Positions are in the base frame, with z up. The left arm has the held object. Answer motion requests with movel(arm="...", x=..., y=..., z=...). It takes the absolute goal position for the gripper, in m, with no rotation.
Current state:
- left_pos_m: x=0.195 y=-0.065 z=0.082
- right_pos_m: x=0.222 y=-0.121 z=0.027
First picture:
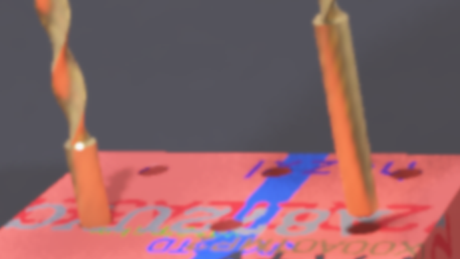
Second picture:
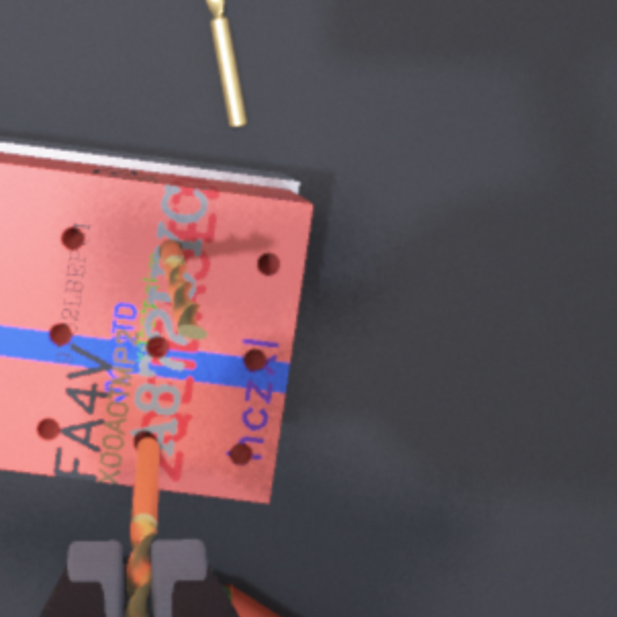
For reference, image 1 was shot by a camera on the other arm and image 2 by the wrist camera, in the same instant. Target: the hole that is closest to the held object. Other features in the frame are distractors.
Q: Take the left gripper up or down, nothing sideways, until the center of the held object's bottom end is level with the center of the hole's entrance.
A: movel(arm="left", x=0.195, y=-0.065, z=0.080)
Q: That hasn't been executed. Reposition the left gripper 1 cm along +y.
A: movel(arm="left", x=0.195, y=-0.055, z=0.082)
